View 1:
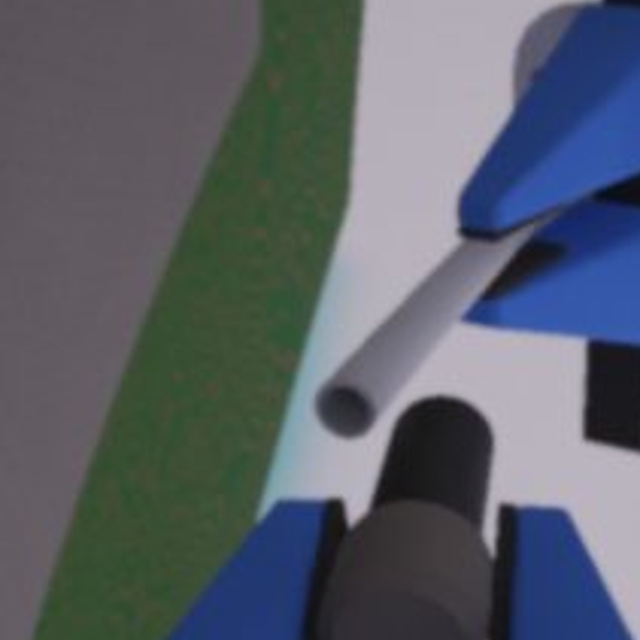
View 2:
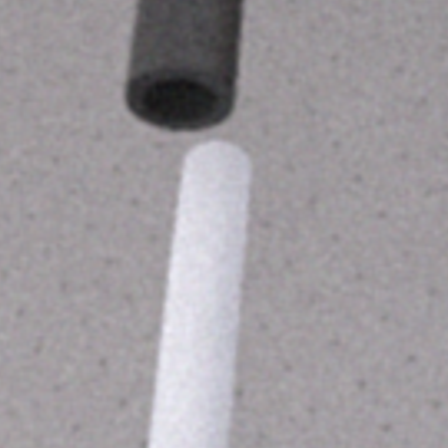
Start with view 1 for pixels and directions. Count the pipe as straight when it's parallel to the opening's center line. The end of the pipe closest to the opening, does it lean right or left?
It leans left.

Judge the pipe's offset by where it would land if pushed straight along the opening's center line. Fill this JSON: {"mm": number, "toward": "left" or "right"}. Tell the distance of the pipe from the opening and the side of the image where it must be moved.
{"mm": 11.5, "toward": "right"}

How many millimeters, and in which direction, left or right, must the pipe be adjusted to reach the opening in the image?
11.5 mm, right
